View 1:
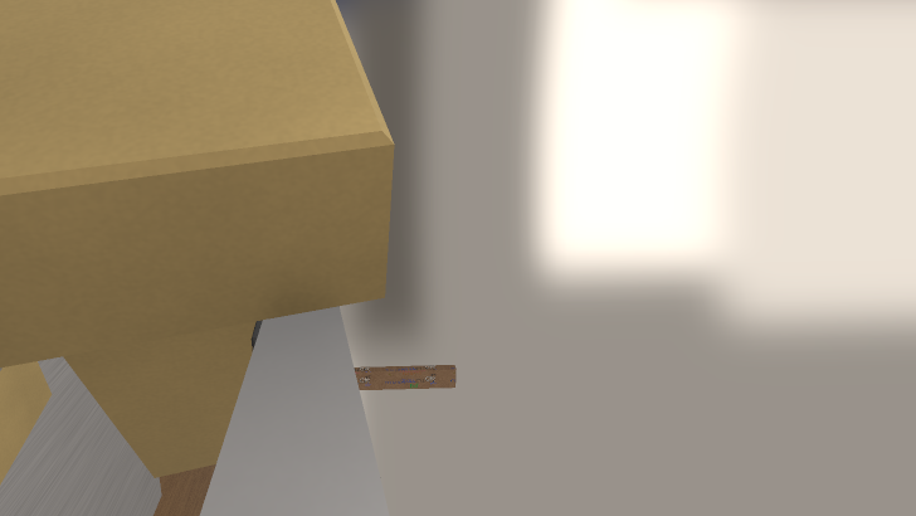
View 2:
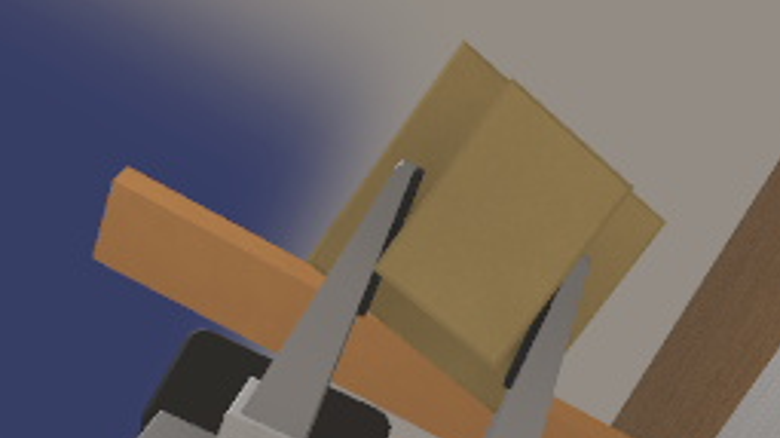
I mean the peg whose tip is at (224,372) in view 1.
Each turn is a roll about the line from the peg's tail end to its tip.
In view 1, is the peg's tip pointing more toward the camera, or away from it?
away
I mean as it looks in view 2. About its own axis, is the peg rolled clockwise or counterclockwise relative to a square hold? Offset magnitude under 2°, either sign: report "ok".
clockwise
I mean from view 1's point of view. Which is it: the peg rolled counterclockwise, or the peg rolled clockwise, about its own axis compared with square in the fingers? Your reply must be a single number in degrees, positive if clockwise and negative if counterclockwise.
-13
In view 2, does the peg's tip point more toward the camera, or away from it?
toward
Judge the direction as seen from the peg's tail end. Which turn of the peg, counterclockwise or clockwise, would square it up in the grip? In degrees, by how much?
clockwise, 13°
